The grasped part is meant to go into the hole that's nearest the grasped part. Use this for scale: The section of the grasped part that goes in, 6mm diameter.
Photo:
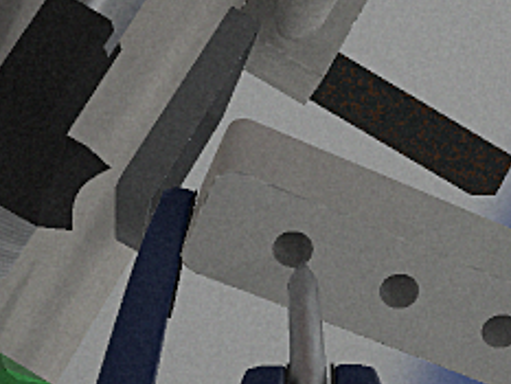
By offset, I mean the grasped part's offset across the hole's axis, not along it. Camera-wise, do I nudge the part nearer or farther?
nearer

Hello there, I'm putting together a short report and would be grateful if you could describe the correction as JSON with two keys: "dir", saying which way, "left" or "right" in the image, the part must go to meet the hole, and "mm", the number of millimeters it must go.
{"dir": "left", "mm": 1.9}

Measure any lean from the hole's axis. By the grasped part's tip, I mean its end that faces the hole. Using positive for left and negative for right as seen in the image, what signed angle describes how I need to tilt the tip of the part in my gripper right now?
-2°
